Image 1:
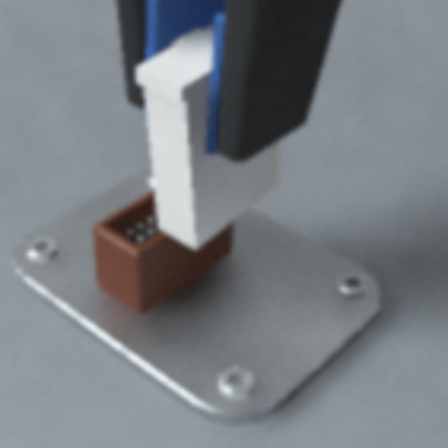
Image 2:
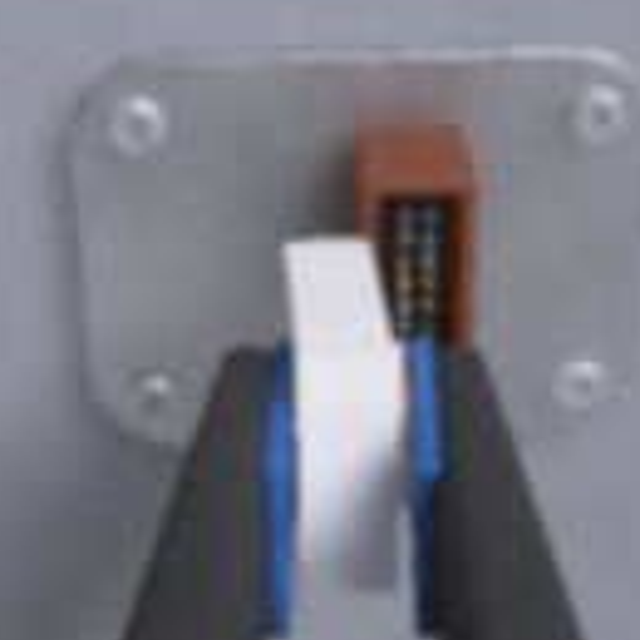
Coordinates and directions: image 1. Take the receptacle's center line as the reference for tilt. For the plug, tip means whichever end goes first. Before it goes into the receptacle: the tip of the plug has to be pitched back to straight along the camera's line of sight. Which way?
Toward the lens

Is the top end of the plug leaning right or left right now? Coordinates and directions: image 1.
Left

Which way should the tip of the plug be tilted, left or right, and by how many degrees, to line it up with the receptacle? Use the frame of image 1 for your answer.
Left, 4 degrees

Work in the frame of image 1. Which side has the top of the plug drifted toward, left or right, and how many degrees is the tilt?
Left, 4°

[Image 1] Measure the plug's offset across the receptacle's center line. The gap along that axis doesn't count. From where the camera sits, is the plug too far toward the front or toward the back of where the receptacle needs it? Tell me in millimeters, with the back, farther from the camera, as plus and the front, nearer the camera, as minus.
-3 mm

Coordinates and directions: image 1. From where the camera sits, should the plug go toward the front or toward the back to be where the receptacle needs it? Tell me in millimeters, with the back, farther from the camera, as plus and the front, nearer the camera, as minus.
+3 mm

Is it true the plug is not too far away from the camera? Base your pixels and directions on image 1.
Yes

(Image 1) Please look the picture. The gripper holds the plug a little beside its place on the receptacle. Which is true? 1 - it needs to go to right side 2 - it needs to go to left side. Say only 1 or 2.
2
